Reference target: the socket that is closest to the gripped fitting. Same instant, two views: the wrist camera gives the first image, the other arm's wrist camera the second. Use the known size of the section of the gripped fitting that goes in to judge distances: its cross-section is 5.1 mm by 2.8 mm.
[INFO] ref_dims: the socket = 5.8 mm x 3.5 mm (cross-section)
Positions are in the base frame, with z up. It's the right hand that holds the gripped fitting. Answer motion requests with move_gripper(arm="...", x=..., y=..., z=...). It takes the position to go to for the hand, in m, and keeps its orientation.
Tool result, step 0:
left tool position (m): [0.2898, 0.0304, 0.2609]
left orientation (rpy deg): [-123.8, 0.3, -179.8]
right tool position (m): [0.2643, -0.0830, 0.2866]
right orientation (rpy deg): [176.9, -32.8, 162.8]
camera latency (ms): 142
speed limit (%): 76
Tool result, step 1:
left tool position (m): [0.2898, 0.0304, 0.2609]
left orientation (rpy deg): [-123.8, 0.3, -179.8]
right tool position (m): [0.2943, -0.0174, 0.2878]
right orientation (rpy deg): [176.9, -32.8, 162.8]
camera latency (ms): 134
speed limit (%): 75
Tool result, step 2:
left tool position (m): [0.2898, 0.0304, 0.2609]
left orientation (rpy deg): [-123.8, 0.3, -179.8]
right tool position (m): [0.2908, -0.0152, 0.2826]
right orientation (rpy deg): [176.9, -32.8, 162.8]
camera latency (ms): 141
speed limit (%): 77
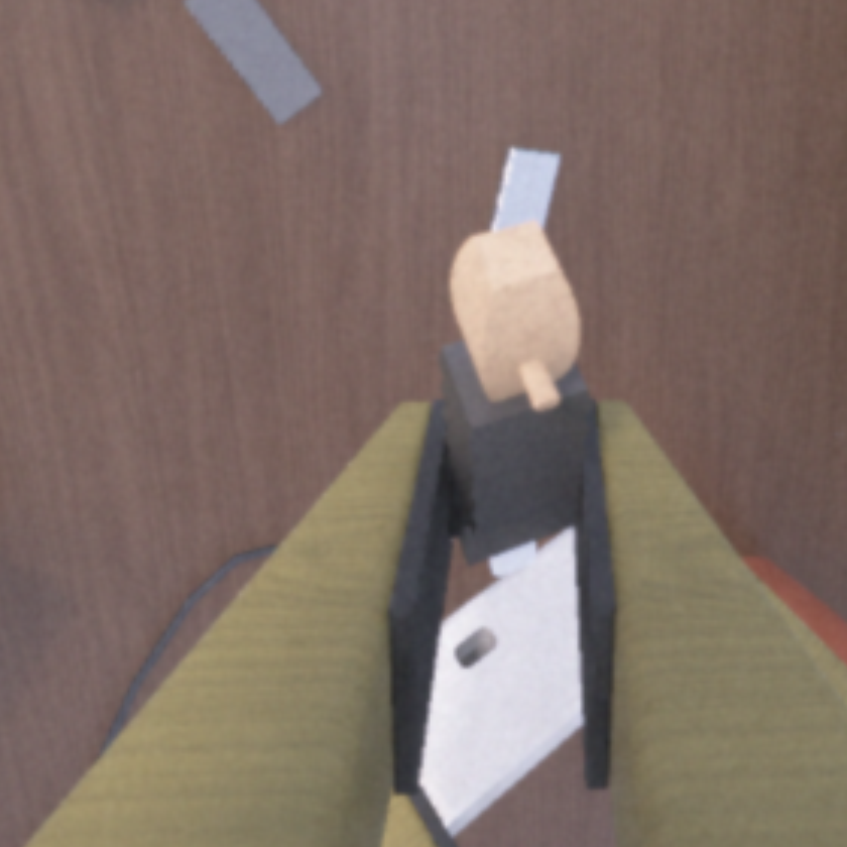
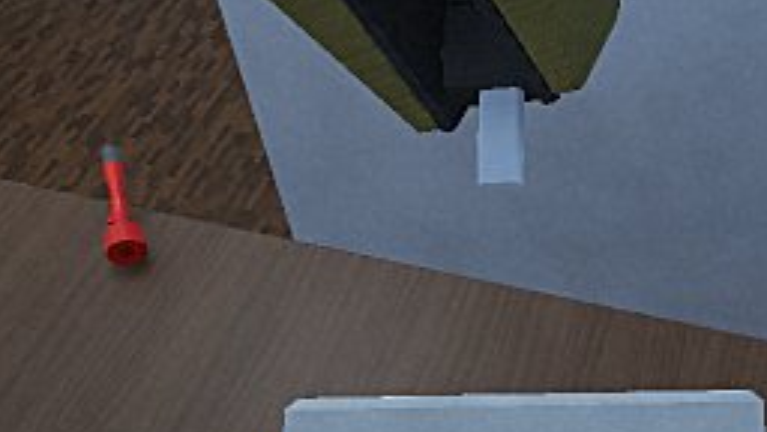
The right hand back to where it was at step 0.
move_gripper(arm="right", x=0.2643, y=-0.0830, z=0.2866)
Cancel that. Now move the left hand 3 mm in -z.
move_gripper(arm="left", x=0.2898, y=0.0304, z=0.2579)
